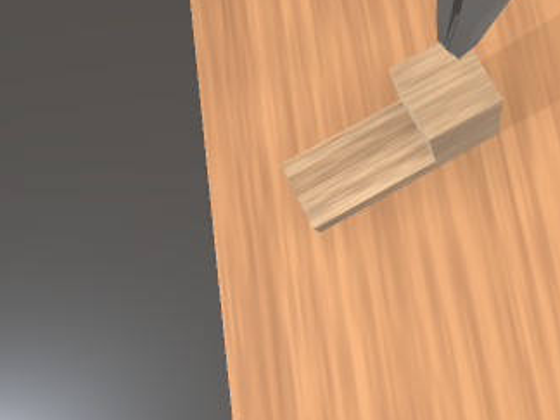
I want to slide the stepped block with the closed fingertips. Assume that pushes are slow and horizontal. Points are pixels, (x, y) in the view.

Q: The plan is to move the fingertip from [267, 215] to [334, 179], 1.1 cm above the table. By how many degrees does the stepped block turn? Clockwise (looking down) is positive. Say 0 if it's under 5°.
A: 0
